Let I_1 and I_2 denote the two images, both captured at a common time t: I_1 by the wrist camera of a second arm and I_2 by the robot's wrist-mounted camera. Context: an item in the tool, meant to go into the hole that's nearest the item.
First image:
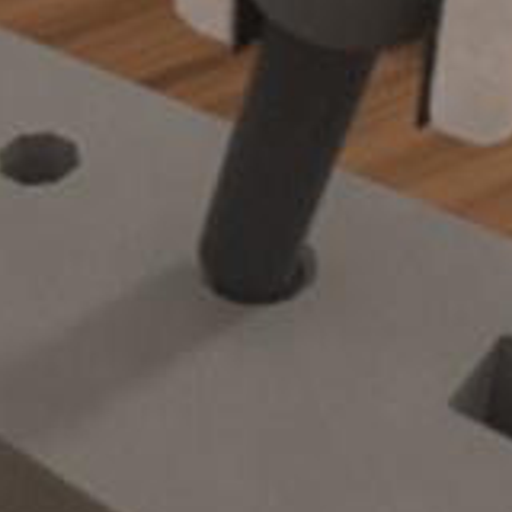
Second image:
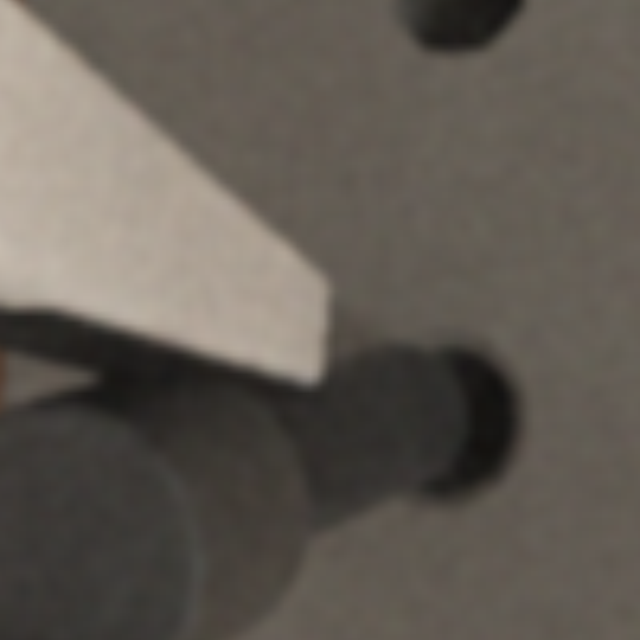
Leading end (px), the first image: (245, 253)
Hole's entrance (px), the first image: (255, 263)
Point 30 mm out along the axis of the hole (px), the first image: (263, 30)
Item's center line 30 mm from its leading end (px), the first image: (319, 45)
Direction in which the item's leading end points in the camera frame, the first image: [-0.04, 0.64, 0.76]
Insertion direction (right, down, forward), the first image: [0.13, 0.75, 0.65]
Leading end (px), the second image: (396, 414)
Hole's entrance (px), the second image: (438, 418)
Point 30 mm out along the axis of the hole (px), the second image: (276, 373)
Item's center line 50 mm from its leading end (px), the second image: (72, 550)
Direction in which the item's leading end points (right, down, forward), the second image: [0.46, -0.16, 0.87]
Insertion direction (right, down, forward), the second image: [0.46, 0.07, 0.88]
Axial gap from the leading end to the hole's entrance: 3.0 mm
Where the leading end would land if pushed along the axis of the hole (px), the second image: (410, 418)
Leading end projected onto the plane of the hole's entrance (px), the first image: (245, 274)
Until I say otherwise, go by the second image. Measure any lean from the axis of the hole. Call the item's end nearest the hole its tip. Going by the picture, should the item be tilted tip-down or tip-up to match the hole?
tip-down
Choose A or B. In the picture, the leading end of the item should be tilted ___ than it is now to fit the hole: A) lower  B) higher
A
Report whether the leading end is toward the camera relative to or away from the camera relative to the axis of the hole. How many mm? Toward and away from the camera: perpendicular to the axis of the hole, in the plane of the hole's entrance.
Away, 2.0 mm
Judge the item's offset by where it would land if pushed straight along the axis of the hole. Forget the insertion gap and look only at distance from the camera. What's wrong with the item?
Too far from the camera.
